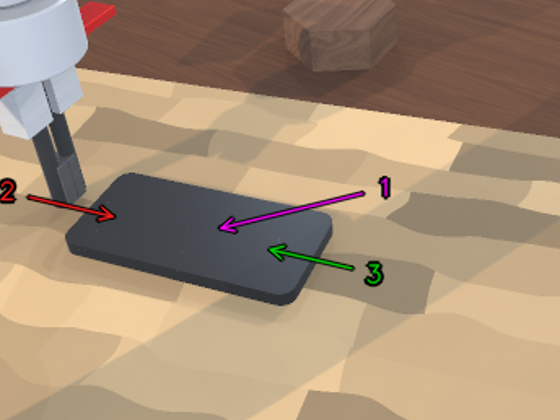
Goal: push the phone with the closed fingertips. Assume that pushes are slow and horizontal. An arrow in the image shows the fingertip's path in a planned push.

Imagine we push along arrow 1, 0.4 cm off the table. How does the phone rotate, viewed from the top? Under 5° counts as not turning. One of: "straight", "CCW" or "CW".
CW
